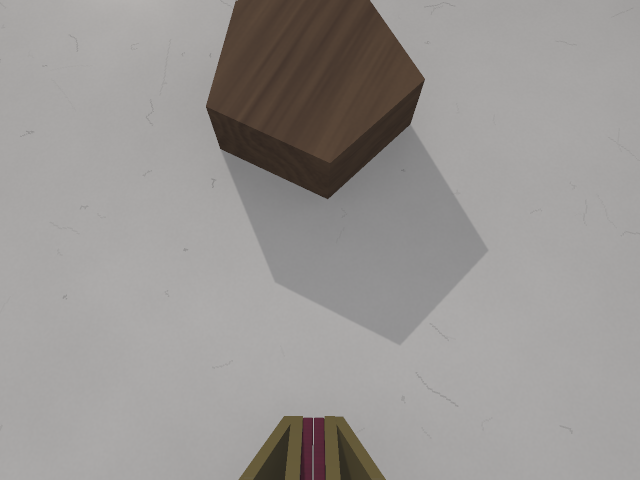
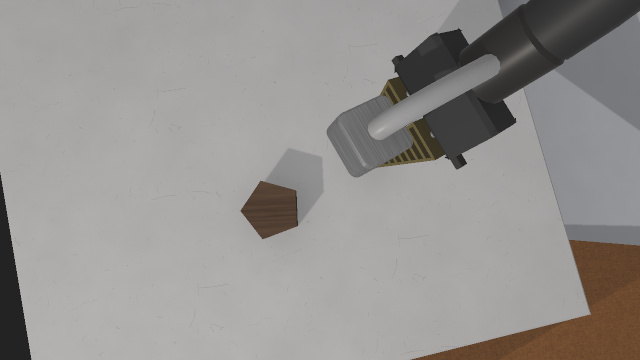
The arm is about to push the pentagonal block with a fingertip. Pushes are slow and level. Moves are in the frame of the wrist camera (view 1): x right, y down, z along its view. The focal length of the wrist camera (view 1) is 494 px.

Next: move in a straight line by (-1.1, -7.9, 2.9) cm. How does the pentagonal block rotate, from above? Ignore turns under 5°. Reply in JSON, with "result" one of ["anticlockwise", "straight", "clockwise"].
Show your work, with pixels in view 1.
The push goes from (313, 447) to (274, 99).
In view 1, it goes mostly up.
The center of mass is at (311, 88). Projected to the push's height, it's at (311, 94).
The push's line passes left of the center of mass.
Pushing up, left of the center of mass, turns it clockwise.
Answer: {"result": "clockwise"}
